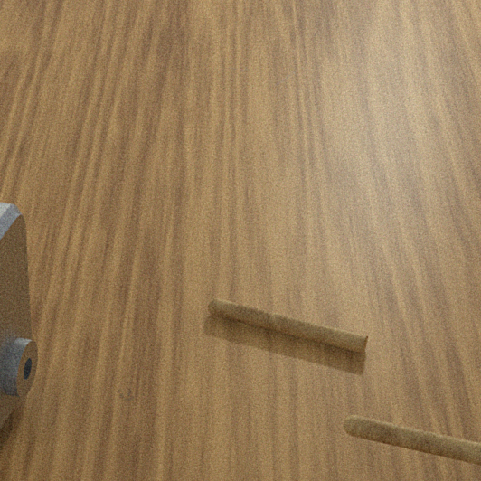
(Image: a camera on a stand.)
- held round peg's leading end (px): (343, 423)
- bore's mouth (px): (27, 368)
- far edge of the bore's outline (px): (31, 369)
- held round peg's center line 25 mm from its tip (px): (472, 452)
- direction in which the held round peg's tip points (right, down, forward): [-0.96, -0.19, 0.22]
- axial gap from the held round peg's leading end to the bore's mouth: 66.8 mm
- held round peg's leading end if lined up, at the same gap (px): (344, 428)
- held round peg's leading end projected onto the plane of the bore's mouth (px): (22, 362)

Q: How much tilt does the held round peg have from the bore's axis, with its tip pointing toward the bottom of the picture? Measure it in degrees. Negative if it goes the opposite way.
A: -2

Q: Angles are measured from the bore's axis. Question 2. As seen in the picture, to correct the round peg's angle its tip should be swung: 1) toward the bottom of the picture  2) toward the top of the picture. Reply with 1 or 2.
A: 1

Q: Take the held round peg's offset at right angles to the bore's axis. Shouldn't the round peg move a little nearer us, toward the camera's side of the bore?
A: No
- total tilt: 2°
